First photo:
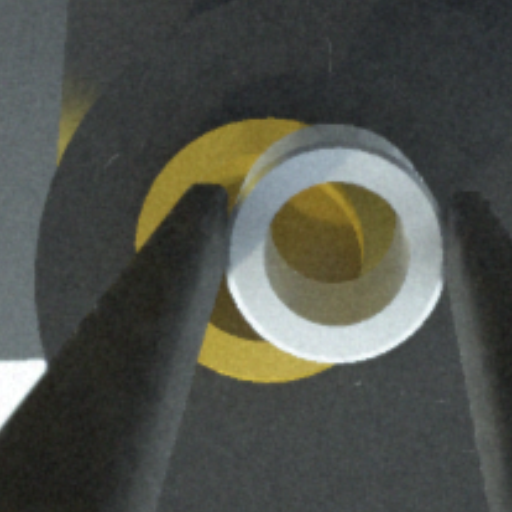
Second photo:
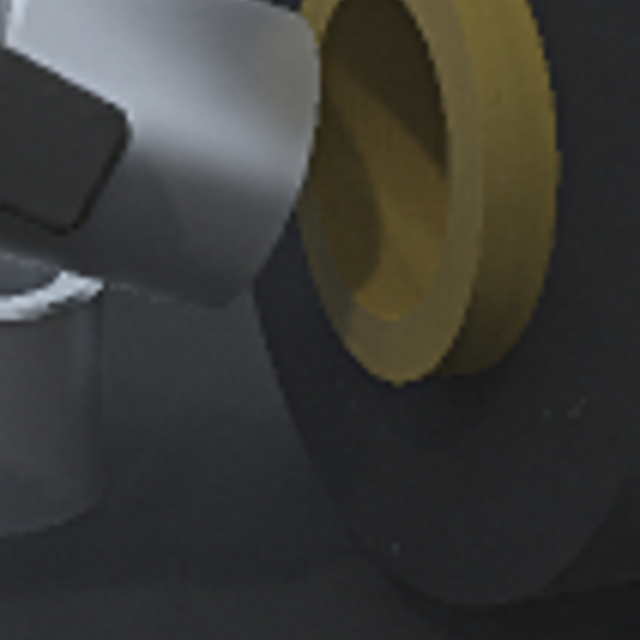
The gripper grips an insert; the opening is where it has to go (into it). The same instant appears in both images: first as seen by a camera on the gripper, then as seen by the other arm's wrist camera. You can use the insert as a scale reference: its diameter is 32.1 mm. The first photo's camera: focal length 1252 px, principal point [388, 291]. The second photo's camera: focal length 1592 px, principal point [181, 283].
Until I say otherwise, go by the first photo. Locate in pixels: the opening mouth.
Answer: [268, 246]
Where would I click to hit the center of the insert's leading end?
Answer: [332, 221]
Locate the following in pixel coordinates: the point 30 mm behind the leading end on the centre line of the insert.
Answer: [336, 254]
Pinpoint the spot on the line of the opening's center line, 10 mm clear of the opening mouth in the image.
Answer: [265, 235]
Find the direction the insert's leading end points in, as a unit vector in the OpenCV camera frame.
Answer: [-0.06, -0.21, 0.98]
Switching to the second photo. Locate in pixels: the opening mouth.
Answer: [373, 152]
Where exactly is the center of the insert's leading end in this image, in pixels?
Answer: [242, 160]
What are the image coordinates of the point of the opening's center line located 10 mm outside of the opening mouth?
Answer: [278, 160]
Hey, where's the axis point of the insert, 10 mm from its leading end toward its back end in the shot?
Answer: [154, 133]
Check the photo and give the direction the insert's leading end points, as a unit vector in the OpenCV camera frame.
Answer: [0.90, 0.25, 0.36]
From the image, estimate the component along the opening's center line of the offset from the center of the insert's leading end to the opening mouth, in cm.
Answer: 1.0 cm
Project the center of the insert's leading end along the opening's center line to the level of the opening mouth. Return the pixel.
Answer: [328, 153]
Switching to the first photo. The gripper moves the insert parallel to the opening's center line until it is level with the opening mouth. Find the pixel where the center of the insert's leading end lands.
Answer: [332, 232]
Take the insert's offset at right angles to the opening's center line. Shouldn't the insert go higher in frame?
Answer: No
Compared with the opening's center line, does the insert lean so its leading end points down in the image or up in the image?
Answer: Up
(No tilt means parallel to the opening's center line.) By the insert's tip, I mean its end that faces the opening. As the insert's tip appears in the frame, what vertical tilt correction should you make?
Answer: Tip tilted down
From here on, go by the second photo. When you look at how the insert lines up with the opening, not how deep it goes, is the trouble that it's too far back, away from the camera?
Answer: Yes
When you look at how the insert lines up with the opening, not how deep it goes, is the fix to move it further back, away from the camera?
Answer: No
